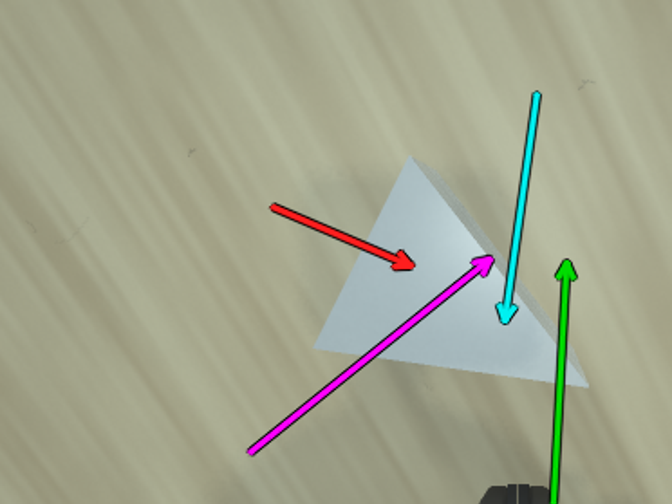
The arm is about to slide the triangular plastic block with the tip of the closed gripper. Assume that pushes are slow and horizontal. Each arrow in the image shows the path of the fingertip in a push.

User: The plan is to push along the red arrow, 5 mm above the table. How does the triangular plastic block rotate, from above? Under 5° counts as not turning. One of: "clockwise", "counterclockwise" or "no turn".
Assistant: no turn
